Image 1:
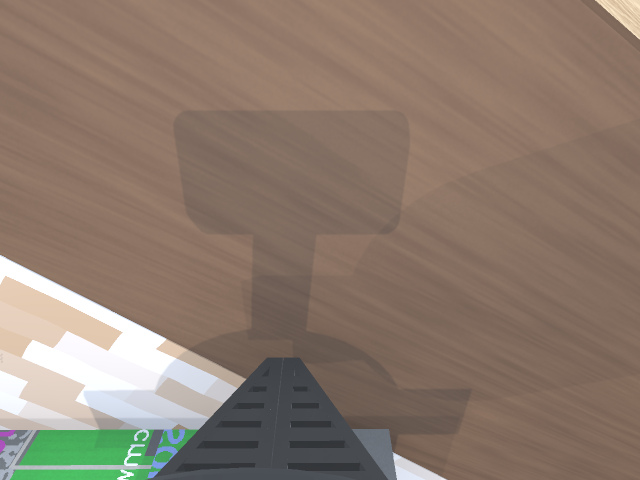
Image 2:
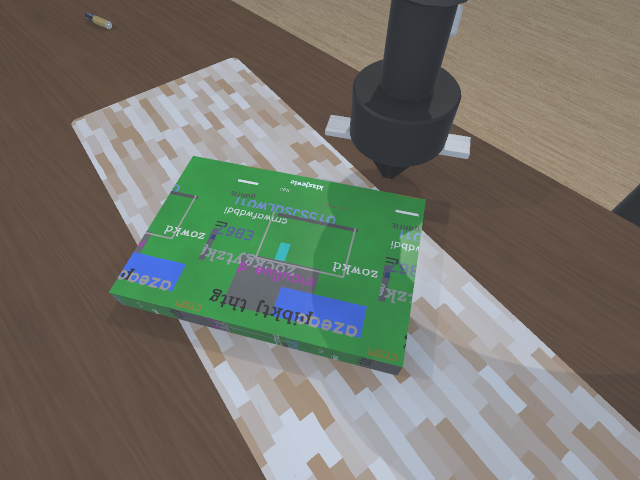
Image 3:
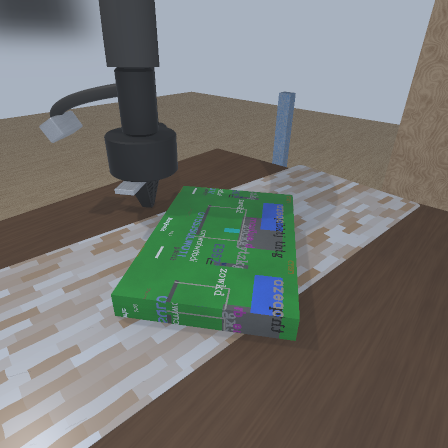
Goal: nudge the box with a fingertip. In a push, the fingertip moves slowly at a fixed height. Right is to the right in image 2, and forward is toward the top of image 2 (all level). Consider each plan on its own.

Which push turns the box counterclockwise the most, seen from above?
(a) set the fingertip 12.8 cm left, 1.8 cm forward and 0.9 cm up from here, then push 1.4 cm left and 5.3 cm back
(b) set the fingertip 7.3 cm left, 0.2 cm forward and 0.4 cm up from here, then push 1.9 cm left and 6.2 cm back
(a)

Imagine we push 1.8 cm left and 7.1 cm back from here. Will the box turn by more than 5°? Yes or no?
Yes

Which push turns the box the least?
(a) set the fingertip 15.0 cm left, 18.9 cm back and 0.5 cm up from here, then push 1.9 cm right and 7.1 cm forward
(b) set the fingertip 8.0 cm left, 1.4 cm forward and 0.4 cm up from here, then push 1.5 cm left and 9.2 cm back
(b)

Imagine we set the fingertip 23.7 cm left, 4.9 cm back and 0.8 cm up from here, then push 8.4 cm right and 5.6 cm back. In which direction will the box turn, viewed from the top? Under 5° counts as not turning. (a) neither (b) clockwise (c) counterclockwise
c

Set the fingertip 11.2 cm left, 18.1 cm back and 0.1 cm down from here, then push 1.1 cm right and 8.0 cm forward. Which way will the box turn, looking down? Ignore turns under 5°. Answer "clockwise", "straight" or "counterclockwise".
straight

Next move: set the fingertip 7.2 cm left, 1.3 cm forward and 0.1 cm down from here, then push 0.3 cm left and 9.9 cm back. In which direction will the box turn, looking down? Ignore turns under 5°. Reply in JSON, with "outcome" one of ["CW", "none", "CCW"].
{"outcome": "CW"}

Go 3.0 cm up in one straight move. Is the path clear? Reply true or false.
true

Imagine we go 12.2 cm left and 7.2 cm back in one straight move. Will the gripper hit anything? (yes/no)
yes

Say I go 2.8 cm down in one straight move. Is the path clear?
No

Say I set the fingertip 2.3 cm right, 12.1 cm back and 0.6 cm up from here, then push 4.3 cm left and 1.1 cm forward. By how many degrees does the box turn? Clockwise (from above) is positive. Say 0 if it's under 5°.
0
